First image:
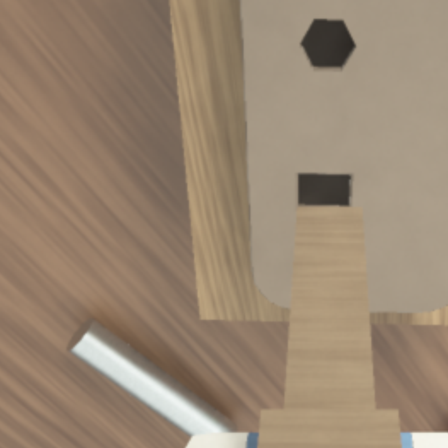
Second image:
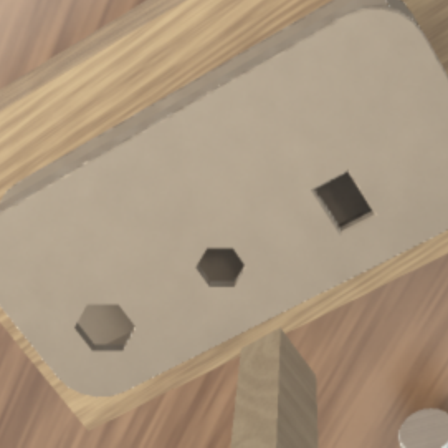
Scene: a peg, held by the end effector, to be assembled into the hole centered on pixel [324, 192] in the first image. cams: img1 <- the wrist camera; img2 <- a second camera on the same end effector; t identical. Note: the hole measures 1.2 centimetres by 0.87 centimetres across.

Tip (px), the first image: (329, 226)
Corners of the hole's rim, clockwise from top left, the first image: (297, 174), (351, 175), (349, 210), (297, 209)
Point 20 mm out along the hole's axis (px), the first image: (323, 237)
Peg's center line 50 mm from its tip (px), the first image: (329, 422)
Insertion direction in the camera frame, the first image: [0.00, -0.65, 0.76]
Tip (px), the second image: (278, 360)
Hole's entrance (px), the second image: (344, 202)
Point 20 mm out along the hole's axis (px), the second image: (350, 252)
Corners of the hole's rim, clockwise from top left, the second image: (313, 190), (348, 172), (374, 215), (340, 232)
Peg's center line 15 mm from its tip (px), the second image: (276, 428)
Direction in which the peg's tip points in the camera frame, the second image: [0.03, -0.29, 0.96]
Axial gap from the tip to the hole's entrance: 42.7 mm
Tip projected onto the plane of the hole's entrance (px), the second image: (283, 230)
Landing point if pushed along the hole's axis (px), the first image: (329, 128)

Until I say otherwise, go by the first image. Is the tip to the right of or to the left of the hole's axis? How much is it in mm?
Right, 1.2 mm

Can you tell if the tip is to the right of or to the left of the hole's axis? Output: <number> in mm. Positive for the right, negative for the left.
1.2

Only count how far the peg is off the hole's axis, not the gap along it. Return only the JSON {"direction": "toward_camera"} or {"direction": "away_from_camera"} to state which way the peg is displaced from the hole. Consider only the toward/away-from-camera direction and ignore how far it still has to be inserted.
{"direction": "toward_camera"}
